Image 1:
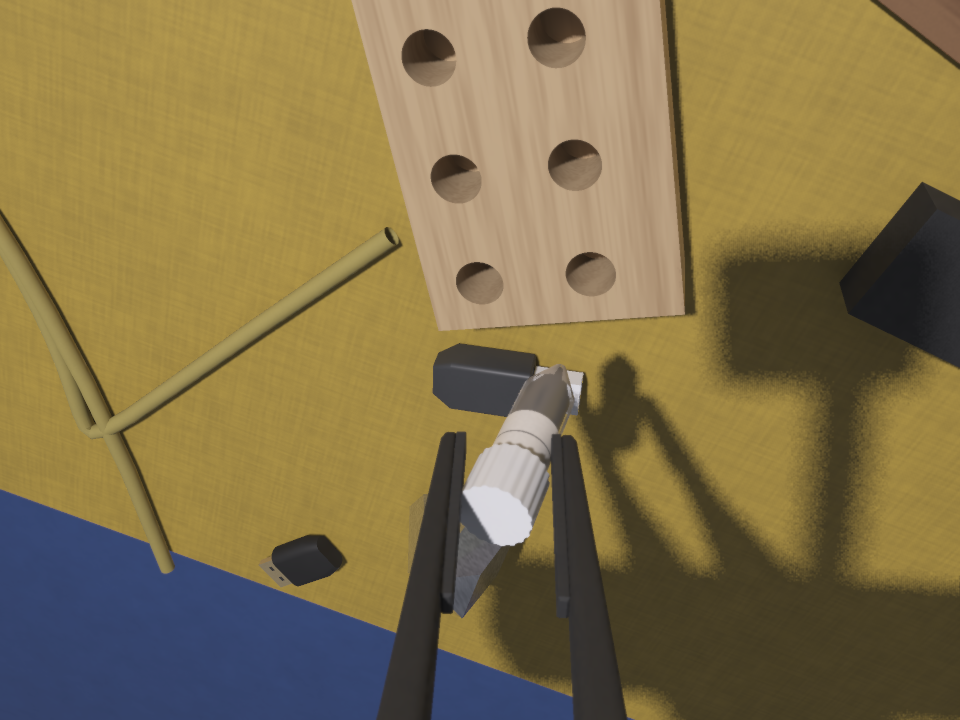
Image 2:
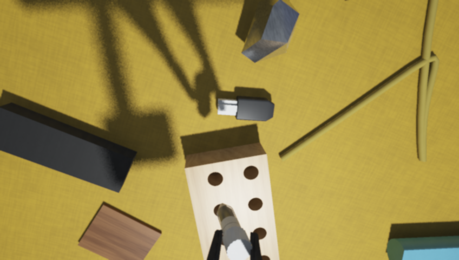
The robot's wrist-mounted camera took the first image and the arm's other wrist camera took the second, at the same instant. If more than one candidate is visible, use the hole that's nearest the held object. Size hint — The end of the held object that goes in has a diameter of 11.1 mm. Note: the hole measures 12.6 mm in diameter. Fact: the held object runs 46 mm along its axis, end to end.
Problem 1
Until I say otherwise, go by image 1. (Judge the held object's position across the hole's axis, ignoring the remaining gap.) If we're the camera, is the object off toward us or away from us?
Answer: away from us
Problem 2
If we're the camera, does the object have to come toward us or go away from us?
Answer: toward us
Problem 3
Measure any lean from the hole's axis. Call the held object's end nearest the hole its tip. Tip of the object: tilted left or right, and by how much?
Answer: Right by 8°
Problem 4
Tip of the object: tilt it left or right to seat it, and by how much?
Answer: Left by 8°
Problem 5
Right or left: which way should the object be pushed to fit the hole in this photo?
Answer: It should be pushed to the right.
